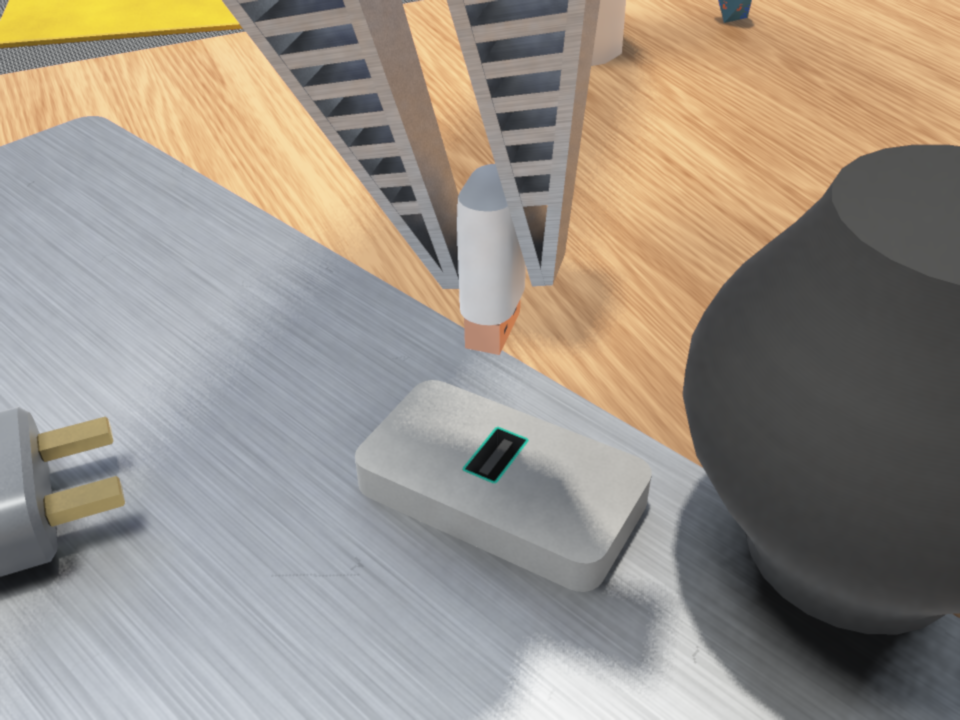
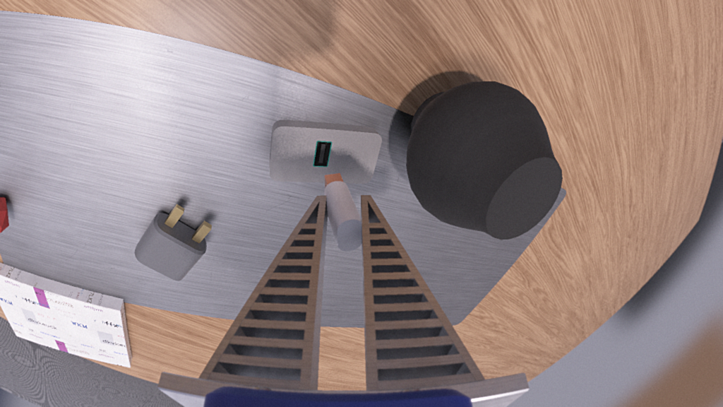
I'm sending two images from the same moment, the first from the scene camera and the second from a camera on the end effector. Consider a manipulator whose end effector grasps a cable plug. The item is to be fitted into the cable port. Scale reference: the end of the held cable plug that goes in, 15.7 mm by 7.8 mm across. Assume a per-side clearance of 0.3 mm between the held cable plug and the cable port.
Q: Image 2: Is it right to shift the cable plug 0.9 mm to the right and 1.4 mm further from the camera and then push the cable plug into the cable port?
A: No. Turn the cable plug 12° clockwise, as seen from its rear end. Then make that move, and guide it straight in.

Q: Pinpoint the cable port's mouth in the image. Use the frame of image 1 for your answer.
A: [496, 454]

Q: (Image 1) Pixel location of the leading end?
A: [493, 330]

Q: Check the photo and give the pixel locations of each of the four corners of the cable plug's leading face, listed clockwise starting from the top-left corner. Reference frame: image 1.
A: [487, 306], [520, 312], [499, 356], [464, 349]

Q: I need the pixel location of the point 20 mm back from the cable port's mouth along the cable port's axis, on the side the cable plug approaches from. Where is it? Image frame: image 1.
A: [496, 393]

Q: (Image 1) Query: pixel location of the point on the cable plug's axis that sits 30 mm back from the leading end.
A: [492, 213]

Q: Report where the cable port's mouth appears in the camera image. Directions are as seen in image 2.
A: [322, 154]

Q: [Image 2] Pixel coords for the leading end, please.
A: [332, 187]

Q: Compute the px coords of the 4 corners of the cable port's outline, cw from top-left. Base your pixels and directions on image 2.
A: [317, 141], [331, 142], [327, 166], [313, 165]

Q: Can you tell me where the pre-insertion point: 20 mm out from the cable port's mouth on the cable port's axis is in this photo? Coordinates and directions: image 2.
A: [328, 171]

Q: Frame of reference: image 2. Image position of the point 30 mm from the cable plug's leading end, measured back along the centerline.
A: [346, 226]

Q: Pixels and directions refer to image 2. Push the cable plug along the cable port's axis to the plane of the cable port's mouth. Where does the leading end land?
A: [320, 152]

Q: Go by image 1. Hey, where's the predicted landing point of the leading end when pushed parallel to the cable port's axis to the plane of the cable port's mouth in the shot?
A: [492, 450]
